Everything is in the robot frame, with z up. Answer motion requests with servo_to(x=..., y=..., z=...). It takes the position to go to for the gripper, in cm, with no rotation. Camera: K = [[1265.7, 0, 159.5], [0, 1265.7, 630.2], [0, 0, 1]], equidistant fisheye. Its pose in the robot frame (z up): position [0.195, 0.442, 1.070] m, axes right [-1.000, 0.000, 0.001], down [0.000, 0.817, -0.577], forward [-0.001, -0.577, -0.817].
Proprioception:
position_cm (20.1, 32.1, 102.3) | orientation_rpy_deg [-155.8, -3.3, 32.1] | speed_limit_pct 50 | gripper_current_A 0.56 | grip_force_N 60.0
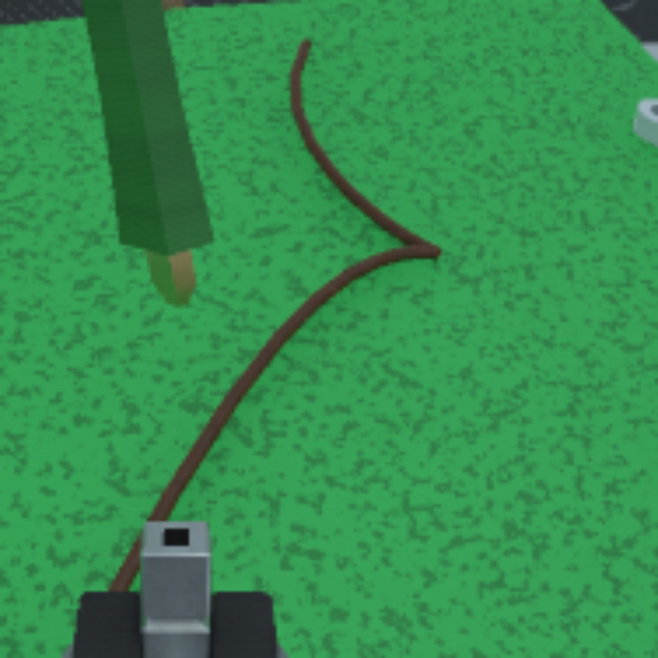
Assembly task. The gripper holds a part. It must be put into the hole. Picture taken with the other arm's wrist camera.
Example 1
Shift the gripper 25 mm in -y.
servo_to(x=20.1, y=29.6, z=102.3)

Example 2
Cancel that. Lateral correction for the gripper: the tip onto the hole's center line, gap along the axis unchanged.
servo_to(x=20.1, y=31.8, z=102.1)

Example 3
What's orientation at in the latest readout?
[-155.8, -3.3, 32.1]
